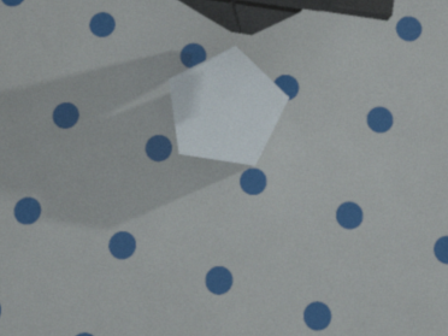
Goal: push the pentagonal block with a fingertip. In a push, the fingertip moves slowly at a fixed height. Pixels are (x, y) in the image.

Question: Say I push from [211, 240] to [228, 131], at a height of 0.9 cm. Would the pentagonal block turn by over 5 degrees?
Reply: No
